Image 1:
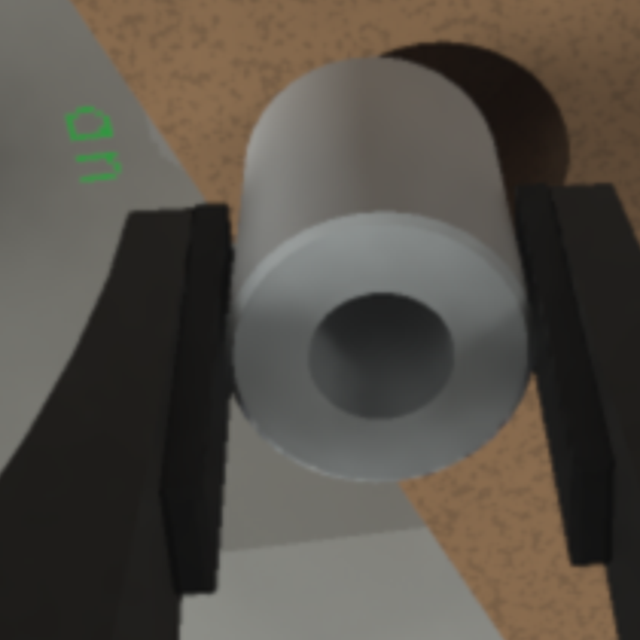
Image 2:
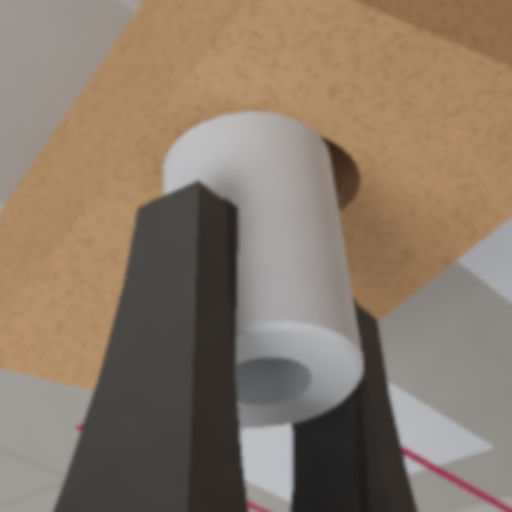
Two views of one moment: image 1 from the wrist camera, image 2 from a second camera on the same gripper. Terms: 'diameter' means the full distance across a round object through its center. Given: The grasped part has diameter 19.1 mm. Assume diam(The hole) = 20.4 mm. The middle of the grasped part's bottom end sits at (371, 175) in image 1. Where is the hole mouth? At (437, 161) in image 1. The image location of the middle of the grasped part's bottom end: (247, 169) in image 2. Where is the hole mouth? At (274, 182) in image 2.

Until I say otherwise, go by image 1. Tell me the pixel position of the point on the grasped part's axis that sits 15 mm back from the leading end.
(376, 267)
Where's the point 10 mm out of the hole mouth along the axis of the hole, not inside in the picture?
(446, 231)
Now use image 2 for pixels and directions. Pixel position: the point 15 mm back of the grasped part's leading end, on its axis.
(256, 279)
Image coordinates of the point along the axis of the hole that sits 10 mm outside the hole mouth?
(275, 255)
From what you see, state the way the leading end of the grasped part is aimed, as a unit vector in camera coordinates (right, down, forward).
[-0.08, -0.67, 0.74]
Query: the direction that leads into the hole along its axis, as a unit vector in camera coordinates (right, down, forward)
[0.00, -0.71, 0.70]
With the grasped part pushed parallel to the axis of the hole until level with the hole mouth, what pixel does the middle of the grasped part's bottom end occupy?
(247, 161)
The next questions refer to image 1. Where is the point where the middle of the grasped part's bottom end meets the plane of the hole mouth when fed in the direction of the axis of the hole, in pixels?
(371, 167)
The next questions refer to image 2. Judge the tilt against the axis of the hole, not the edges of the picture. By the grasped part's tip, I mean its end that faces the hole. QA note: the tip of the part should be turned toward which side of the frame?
Right
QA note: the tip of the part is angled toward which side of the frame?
Left
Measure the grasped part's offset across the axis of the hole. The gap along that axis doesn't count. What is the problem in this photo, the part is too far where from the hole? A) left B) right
A
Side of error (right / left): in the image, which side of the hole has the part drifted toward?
Left
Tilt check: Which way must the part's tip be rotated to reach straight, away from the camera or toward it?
The tip must be rotated 3° toward the camera.
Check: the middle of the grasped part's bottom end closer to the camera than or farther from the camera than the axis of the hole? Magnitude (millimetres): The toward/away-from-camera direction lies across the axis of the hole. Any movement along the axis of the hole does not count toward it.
4.0 mm closer
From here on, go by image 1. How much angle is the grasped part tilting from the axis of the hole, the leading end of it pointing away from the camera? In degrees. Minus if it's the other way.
6
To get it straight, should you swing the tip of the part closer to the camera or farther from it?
closer
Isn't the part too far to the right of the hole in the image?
No
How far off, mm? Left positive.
5.1 mm
